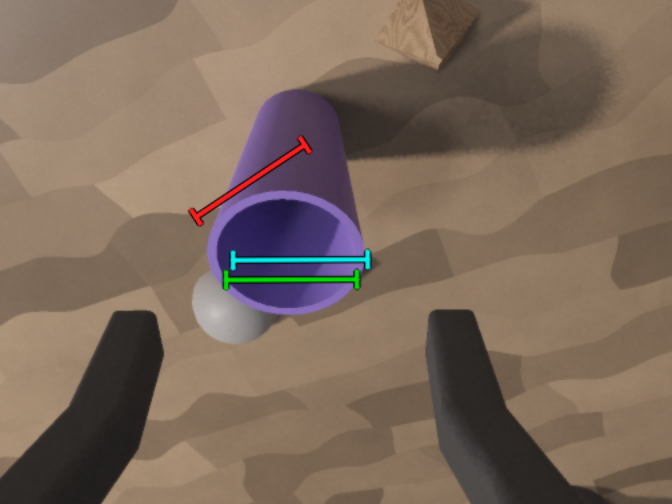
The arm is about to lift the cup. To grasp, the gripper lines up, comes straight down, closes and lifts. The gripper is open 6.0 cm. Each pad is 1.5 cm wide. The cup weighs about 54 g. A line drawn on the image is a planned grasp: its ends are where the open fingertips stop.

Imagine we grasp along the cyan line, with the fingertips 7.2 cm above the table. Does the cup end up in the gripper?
No
